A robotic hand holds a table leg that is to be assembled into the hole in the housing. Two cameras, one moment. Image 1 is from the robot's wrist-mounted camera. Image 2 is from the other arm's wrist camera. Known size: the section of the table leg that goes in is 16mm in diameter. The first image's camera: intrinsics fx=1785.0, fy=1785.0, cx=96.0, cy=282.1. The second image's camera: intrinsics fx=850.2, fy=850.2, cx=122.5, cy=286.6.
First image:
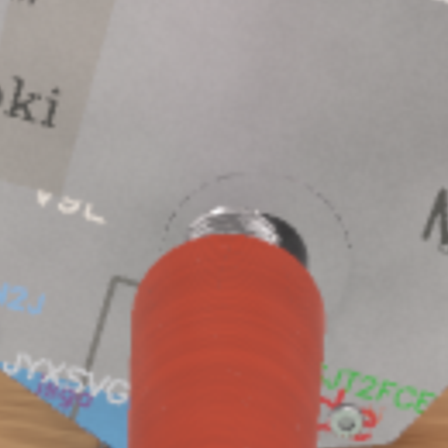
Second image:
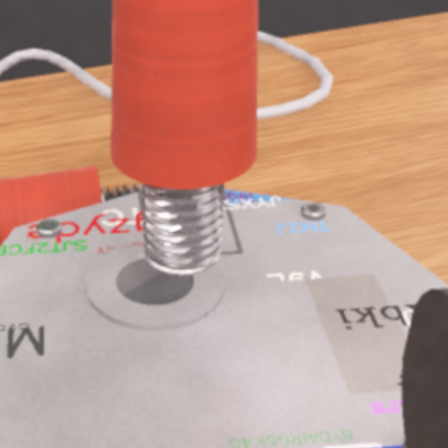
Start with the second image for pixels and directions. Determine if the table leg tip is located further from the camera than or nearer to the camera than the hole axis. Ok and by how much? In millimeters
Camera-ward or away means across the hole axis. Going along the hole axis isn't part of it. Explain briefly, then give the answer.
The second image: tip at [182, 253], hole at [154, 280]
The first image: tip at [231, 251], hole at [254, 261]
Let g be the gap along the axis, d the offset away from the second image's camera, and s the offset to the right in the second image
s ≈ 5.7 mm
In the second image it looks 5.3 mm out along the axis: 0.79 g + 0.61 d - 0.01 s = 5.3
In the first image it looks -1.5 mm out along the axis: 0.42 g + 0.84 d - 0.34 s = -1.5
Solving: g = 10.4 mm, d = -4.7 mm
Final answer: Nearer, 4.7 mm
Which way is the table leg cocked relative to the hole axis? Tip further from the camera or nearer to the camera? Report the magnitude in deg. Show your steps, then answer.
Tip at [182, 253]
50 mm back along its center line: [184, 11]
If it were straight, that would be at [185, 11]
The difference has a component of 0.3 px further from the camera
At about 2.18 px/mm, that's 0.3 / 2.18 = 0.1 mm
Its tail end leans asin(0.1 / 50) = 0° that way
Final answer: 0°
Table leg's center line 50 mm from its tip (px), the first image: [223, 415]
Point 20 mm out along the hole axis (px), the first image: [253, 318]
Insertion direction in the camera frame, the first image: [0.09, -0.43, 0.90]
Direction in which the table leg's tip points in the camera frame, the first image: [0.09, -0.43, 0.90]
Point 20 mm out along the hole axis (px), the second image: [153, 201]
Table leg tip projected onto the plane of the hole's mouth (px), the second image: [181, 293]
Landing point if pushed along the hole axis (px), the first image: [232, 224]
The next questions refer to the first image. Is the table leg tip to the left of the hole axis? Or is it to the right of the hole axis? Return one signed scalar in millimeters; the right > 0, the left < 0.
-3.7
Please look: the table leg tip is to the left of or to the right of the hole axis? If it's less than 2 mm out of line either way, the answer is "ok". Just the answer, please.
Left
